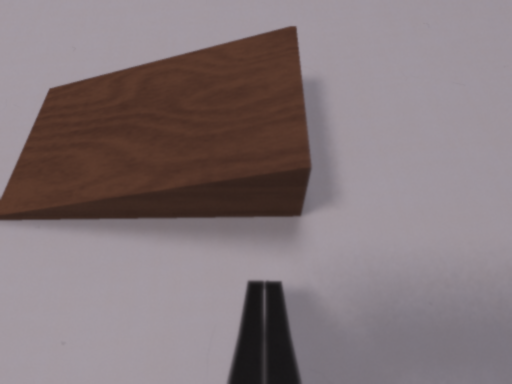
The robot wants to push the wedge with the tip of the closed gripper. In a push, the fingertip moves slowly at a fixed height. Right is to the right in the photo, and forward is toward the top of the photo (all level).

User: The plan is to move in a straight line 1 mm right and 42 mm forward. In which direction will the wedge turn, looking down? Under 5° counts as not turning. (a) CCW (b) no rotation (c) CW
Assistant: a

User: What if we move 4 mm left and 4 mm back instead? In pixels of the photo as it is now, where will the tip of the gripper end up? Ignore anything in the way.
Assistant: [246, 324]

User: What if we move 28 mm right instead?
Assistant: [385, 303]

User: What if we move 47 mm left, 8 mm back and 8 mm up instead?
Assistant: [31, 336]
